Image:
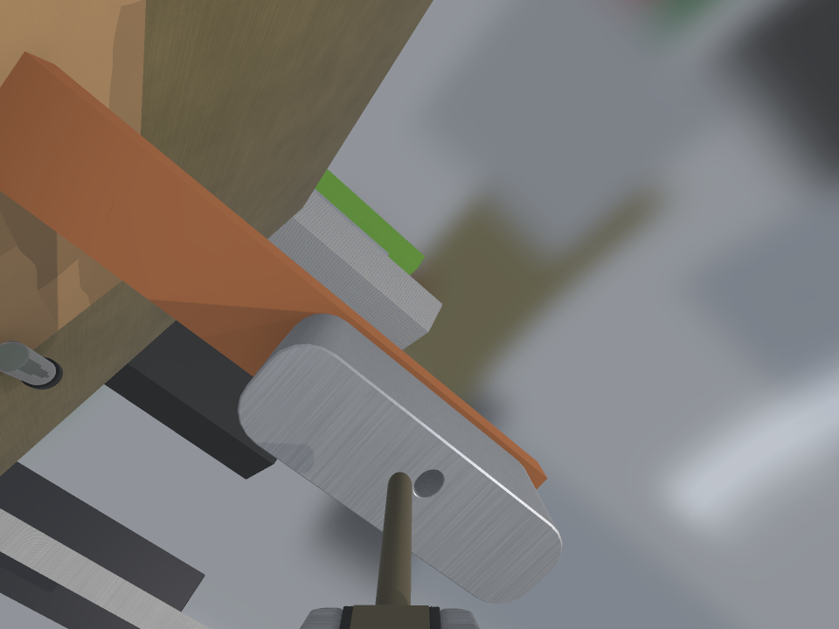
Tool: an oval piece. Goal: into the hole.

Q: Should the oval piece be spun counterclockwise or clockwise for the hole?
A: Clockwise

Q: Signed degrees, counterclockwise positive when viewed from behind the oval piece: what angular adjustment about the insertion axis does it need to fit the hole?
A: -41

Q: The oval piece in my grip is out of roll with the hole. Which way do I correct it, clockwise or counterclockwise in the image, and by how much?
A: Clockwise, by 41°.

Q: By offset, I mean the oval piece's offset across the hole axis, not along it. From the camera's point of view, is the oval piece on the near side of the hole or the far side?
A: The near side.

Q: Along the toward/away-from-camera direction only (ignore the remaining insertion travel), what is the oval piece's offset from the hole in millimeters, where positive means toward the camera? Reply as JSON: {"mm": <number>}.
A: {"mm": 8}

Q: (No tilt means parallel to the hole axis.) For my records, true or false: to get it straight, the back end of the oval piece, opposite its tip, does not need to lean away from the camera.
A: False

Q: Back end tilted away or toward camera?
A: toward

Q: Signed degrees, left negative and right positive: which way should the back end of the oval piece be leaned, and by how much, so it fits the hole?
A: +4°

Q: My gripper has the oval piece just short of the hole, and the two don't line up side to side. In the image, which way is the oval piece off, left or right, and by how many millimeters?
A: Left, 7 mm

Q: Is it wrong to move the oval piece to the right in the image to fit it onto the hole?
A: No
